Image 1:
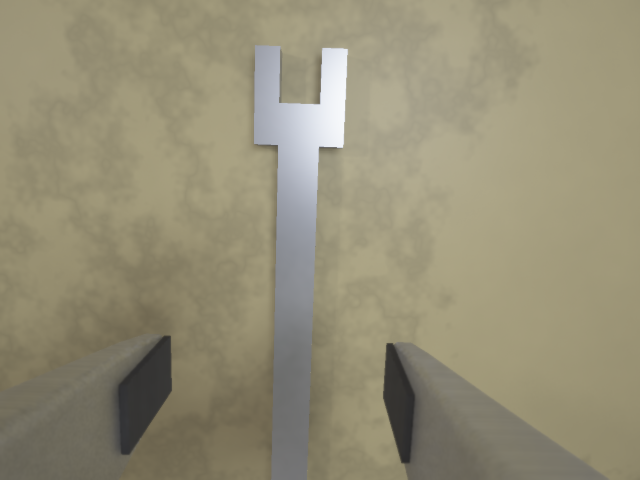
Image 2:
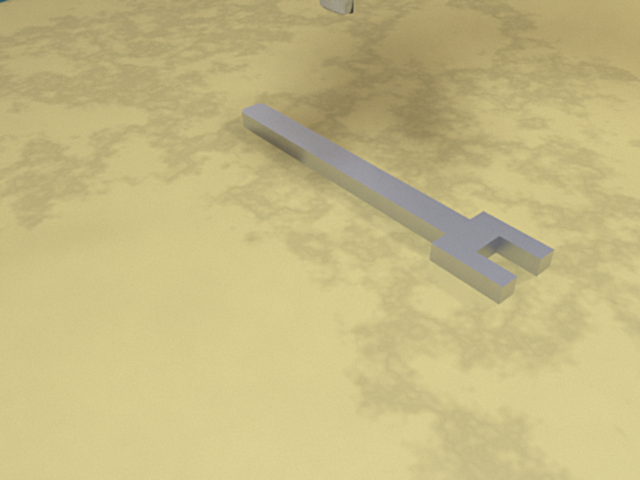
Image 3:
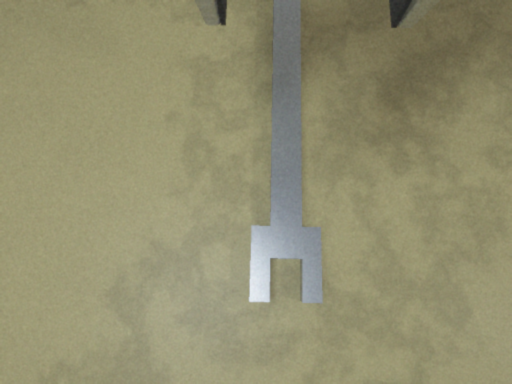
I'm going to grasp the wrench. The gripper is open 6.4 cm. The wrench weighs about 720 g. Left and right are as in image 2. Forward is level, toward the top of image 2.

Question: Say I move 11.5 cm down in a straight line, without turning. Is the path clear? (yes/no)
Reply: yes
